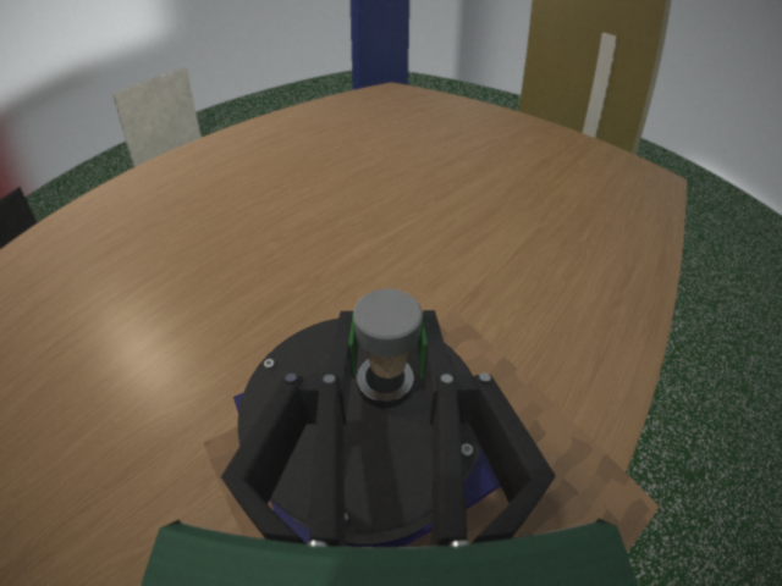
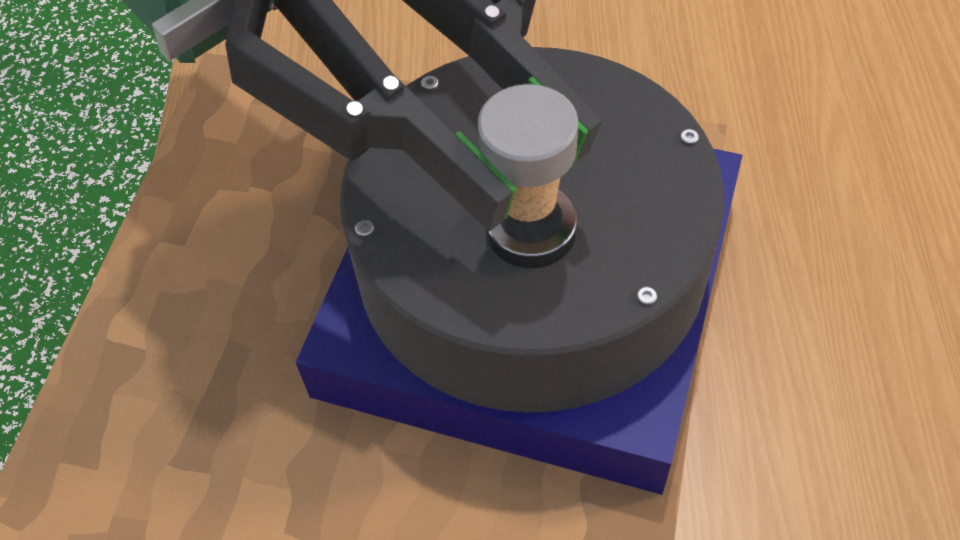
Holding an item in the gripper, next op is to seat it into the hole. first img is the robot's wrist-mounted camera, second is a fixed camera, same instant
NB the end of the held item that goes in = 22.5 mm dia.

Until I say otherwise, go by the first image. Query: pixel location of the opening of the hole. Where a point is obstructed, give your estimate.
[385, 376]
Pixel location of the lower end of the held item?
[387, 363]
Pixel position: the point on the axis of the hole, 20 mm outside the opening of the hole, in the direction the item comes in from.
[384, 355]
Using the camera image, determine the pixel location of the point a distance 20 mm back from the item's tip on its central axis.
[387, 340]
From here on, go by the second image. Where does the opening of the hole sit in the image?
[531, 217]
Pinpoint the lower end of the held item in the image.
[528, 198]
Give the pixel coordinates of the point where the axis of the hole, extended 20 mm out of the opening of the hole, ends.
[531, 183]
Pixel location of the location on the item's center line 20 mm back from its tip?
[528, 162]
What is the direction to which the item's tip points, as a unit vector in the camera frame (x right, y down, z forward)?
[0.04, 0.54, 0.84]
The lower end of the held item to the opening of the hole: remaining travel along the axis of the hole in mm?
13 mm
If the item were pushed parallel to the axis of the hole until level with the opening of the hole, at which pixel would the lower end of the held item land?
[528, 220]
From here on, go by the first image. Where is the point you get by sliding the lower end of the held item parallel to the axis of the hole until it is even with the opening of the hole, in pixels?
[387, 376]
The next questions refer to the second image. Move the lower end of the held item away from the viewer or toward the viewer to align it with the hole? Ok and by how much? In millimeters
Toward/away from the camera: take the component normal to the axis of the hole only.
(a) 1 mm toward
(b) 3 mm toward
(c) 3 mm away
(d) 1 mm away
d
